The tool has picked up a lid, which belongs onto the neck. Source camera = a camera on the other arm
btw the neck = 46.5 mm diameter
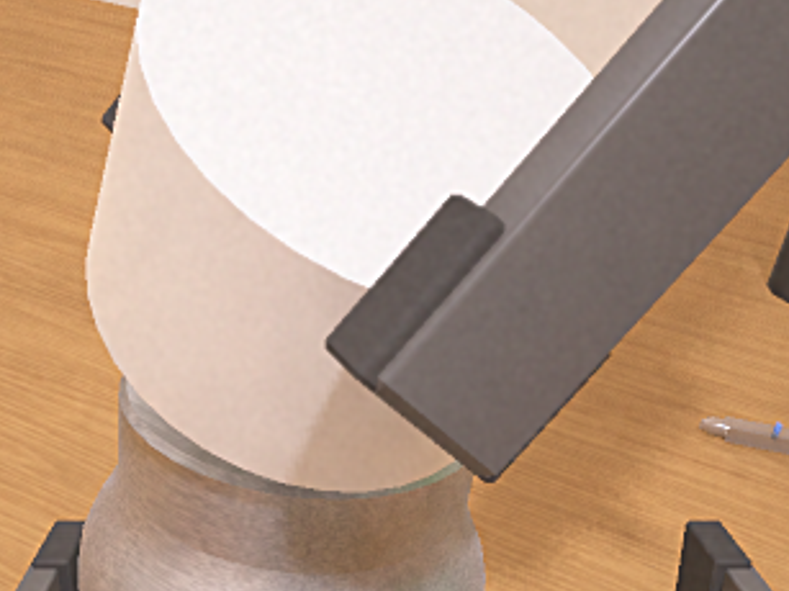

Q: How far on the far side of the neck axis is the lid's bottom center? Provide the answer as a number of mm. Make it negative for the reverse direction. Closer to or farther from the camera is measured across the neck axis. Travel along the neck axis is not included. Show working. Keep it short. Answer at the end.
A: Bottom at [307, 302], neck at [305, 389]
Gap along the axis ≈ 13.7 mm
Pushed straight on, it lands at [295, 405]
Its miss has a component of 16.7 px toward the camera
Scale that way ≈ 3.78 px/mm
Offset = 16.7 / 3.78 = 4.4 mm
Final answer: -4.4

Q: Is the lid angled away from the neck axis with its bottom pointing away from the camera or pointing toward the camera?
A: away
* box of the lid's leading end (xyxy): [85, 144, 500, 492]
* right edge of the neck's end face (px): [477, 410]
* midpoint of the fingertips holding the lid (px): [259, 270]
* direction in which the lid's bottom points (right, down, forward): [-0.35, 0.50, 0.80]
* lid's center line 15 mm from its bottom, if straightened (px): [321, 174]
